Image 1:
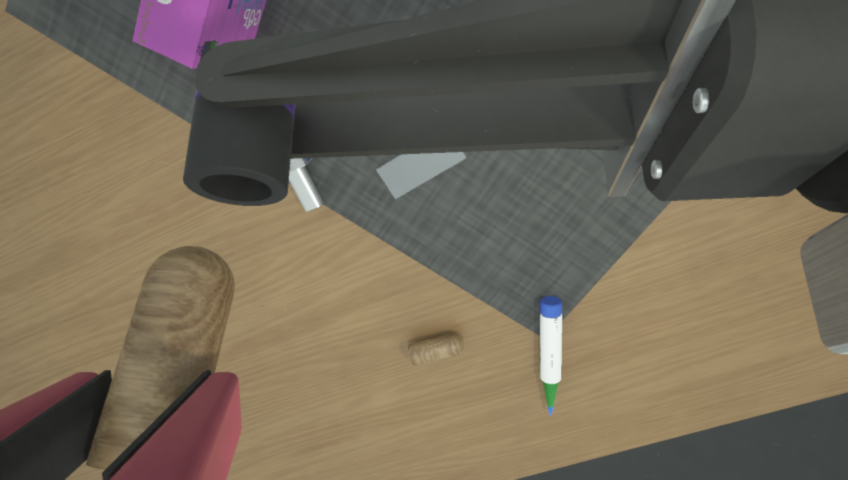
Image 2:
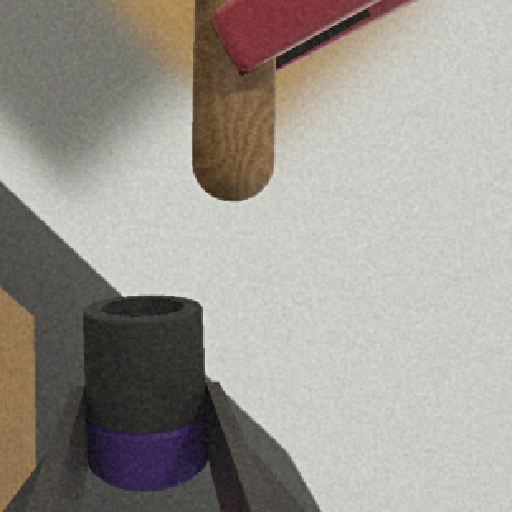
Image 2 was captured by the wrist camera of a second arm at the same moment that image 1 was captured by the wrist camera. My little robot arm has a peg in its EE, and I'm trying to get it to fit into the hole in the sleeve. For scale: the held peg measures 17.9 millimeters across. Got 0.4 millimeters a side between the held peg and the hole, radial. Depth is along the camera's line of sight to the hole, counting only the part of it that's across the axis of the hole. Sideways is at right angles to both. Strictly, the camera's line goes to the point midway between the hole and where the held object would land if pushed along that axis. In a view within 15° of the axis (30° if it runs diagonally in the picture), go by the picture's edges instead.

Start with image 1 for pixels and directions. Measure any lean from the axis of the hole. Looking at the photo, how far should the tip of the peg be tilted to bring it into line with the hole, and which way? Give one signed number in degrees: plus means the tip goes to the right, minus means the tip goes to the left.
-7°

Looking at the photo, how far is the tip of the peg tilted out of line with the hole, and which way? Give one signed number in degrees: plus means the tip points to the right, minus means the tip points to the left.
7°

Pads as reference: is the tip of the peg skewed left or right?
Right

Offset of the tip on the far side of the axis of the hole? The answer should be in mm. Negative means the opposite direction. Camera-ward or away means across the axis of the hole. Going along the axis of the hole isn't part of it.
-19.6

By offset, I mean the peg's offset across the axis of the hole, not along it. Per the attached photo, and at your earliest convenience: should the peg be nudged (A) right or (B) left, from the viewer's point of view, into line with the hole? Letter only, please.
A

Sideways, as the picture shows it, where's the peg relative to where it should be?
Too far left

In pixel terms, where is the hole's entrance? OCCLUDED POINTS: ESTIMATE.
(236, 188)

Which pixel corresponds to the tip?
(200, 249)

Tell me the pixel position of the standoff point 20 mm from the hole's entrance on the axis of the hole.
(228, 260)

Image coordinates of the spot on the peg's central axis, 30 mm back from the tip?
(161, 391)

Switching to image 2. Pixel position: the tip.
(232, 201)

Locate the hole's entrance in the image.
(142, 306)

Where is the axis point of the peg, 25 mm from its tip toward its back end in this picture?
(233, 86)

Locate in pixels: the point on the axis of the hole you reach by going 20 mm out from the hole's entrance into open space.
(139, 216)

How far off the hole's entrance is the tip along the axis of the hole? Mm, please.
22.8 mm

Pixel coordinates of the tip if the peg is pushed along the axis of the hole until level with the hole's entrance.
(236, 308)

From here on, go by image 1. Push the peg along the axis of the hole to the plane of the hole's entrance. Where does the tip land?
(213, 154)

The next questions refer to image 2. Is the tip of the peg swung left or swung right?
It's swung left.
